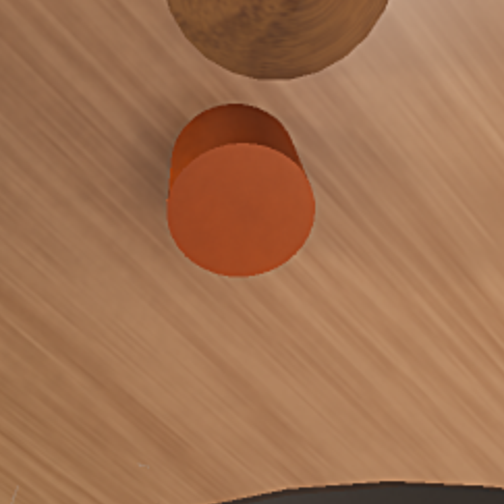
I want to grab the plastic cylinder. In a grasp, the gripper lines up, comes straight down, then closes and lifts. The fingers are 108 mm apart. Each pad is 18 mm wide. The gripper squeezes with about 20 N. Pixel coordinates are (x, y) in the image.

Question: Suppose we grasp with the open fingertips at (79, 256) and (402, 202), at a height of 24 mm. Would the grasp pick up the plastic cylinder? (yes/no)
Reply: yes
